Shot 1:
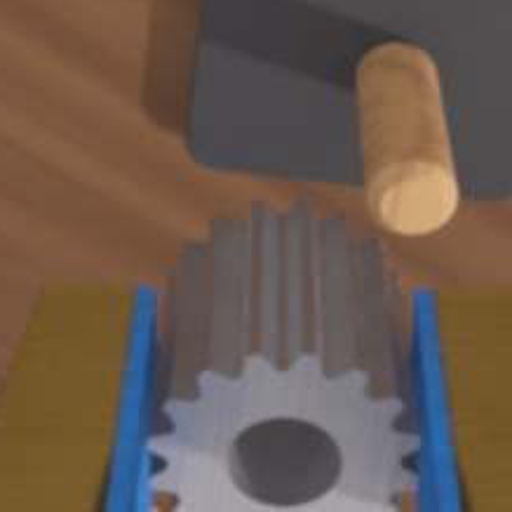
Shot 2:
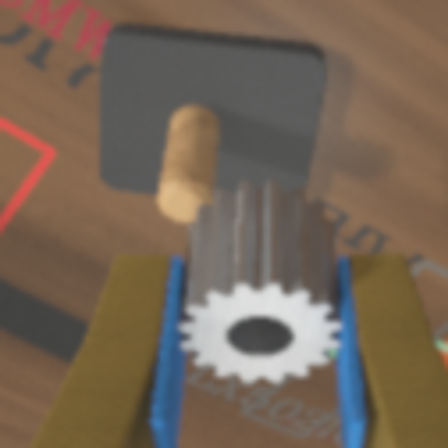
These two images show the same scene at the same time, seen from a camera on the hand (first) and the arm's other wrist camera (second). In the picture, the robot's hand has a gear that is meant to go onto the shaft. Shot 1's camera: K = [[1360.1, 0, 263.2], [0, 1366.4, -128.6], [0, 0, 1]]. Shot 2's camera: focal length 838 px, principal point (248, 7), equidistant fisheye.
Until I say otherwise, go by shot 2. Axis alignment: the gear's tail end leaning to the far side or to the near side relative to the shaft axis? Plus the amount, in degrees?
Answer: Far side, 2 degrees
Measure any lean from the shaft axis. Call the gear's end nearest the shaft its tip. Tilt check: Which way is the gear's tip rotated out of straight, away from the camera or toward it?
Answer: The tip is rotated 2° toward the camera.
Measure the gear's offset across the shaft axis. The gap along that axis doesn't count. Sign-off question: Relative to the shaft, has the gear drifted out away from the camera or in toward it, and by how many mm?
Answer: In toward the camera, 4 mm
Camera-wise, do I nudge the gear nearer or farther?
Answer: farther
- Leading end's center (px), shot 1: (283, 296)
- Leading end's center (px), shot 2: (261, 233)
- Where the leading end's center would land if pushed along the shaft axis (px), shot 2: (262, 193)
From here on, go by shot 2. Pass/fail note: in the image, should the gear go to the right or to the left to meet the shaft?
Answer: To the left
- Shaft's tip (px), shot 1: (413, 206)
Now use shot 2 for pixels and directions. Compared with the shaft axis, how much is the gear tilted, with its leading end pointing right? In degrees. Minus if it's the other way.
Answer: 0
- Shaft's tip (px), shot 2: (184, 206)
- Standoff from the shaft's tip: 11 mm
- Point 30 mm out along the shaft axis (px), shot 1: (440, 420)
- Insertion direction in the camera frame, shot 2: [0.02, -0.46, 0.89]
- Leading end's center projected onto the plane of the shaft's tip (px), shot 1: (284, 229)
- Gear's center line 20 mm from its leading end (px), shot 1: (284, 444)
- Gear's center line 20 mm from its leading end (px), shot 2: (260, 325)
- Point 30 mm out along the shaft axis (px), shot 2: (169, 331)
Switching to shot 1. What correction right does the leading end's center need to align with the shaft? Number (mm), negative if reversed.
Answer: 14
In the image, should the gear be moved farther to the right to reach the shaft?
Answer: Yes
